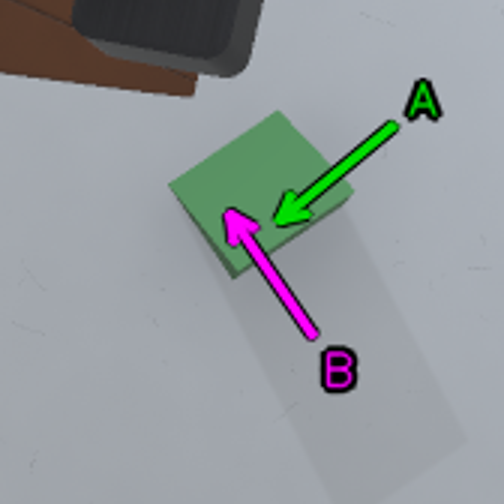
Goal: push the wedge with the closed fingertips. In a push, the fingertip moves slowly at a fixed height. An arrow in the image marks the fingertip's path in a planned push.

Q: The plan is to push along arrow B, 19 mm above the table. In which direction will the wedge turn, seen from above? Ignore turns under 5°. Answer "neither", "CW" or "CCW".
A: CW
